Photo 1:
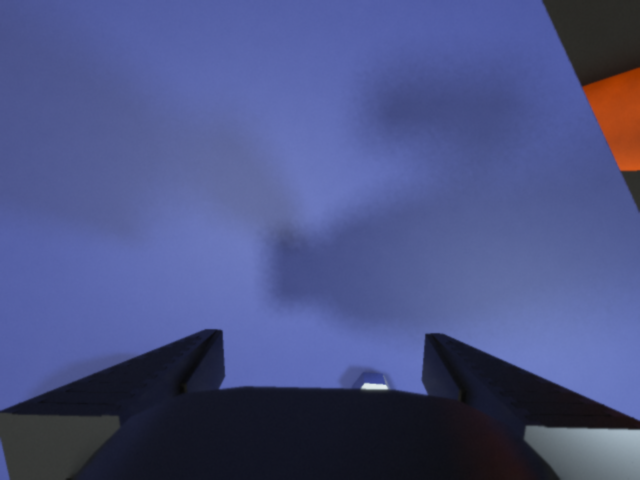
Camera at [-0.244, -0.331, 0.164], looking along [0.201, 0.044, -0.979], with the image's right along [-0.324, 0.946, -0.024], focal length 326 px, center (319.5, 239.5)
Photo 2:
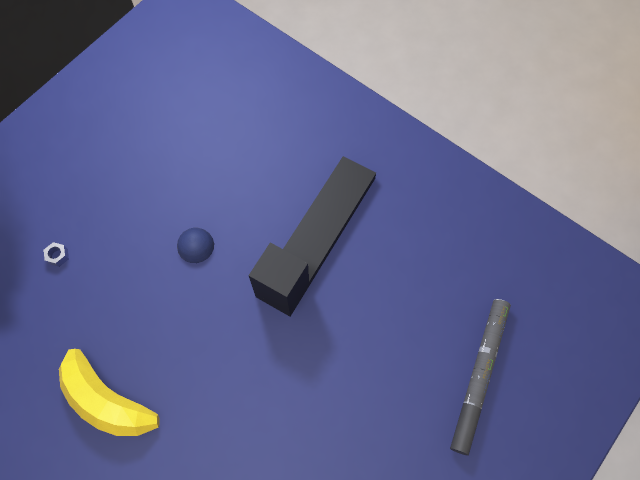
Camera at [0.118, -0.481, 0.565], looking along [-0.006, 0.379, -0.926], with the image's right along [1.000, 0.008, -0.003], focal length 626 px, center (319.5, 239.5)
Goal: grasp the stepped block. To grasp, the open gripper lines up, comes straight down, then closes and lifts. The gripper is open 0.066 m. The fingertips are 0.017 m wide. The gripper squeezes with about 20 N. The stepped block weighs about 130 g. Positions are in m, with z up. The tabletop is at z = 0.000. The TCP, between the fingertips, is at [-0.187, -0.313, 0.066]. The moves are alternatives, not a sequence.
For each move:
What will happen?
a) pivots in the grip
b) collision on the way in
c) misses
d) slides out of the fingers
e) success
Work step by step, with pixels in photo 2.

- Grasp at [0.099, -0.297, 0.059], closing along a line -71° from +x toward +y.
Open fingertips: [291, 230] and [314, 298]
Their height above the table: 0.059 m
Way in: clear.
The fingers overlap it by 0.004 m from their tips.
They meet a corner or a slope.
That's too steep for friction to hold.
Answer: d

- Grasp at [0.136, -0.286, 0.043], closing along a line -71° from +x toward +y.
Open fingertips: [332, 226] and [356, 292]
Their height above the table: 0.043 m
Way in: clear.
Between the pads: nothing. They close 0.025 m to the side of it.
Answer: c
